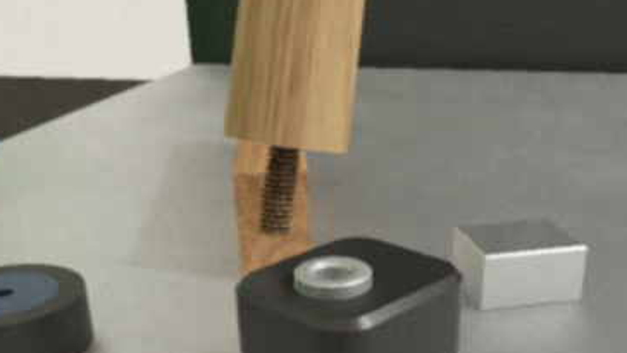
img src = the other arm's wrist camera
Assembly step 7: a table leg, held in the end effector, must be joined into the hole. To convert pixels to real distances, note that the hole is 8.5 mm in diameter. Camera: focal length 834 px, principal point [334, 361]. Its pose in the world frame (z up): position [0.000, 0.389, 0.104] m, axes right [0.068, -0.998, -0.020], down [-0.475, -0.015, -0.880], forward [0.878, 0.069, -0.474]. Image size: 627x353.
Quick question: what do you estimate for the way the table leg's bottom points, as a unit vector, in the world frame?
[-0.21, 0.14, -0.97]

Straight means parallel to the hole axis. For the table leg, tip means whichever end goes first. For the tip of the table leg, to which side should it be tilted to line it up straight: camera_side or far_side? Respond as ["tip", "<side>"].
["tip", "far_side"]
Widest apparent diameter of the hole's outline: 41 px
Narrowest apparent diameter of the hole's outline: 16 px
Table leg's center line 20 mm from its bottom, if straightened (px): [269, 144]

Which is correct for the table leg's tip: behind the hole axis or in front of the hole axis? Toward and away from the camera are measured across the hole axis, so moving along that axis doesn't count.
Behind
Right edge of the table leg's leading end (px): [291, 236]
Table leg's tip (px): [274, 234]
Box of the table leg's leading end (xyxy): [257, 230, 291, 237]

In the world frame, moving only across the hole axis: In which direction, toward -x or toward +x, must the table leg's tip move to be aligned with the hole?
-x

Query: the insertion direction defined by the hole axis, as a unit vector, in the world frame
[0.00, 0.00, -1.00]
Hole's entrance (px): [332, 270]
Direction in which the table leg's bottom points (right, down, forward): [-0.14, 0.95, 0.29]
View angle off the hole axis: 68°
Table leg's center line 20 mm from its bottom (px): [285, 143]
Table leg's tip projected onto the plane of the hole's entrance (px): [274, 238]
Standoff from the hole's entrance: 1 mm

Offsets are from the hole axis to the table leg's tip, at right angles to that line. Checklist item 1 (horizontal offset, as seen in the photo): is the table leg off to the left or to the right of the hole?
Left

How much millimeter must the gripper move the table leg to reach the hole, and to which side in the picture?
12 mm to the right

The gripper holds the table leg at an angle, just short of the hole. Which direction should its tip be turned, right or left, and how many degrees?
Right, 10 degrees
